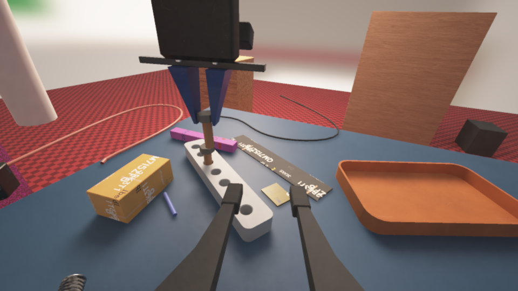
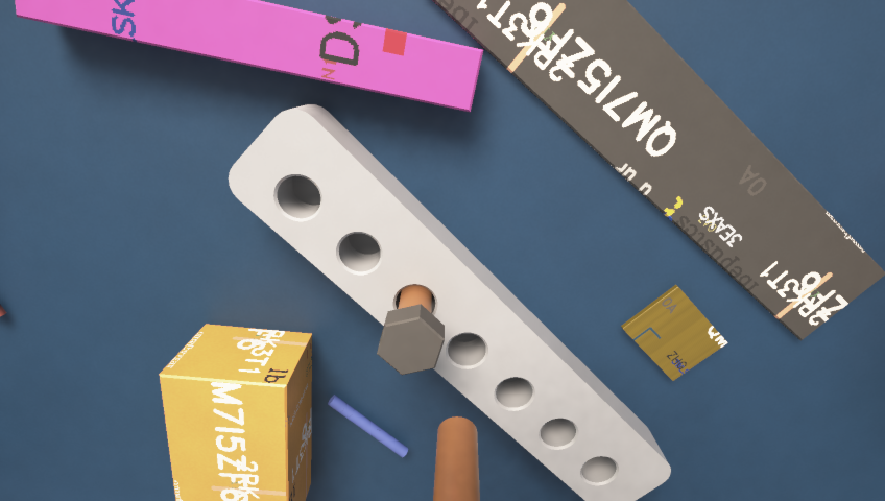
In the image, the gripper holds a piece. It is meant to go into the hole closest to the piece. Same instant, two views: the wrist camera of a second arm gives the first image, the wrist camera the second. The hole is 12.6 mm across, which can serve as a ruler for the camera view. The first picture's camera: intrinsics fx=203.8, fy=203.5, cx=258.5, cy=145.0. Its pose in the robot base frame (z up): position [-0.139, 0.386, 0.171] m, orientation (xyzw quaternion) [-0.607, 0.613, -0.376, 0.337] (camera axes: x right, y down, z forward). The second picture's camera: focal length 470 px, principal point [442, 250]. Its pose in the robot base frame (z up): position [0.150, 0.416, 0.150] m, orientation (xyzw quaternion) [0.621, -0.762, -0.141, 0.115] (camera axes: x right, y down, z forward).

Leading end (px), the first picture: [209, 146]
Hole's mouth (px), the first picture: [215, 171]
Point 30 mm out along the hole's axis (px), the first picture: [214, 150]
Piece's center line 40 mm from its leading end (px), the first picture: [205, 112]
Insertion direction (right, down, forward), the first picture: [-0.04, 0.87, 0.49]
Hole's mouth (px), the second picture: [466, 351]
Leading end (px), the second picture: [457, 432]
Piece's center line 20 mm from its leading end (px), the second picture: [456, 498]
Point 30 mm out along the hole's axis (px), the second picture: [472, 413]
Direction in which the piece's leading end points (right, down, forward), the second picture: [0.04, -0.36, 0.93]
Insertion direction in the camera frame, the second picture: [0.00, -0.36, 0.93]
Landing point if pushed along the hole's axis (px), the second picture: [454, 354]
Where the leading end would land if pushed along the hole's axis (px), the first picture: [212, 171]
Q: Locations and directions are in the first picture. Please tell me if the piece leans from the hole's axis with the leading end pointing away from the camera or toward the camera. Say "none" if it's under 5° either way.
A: none
